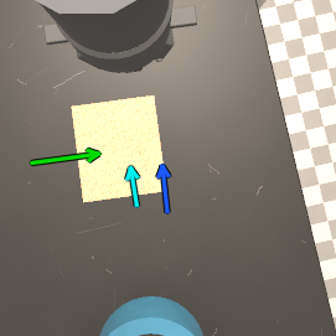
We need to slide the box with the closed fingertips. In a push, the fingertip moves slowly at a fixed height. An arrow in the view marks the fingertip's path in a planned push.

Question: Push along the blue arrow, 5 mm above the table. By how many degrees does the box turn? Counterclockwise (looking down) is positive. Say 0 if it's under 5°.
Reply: 8
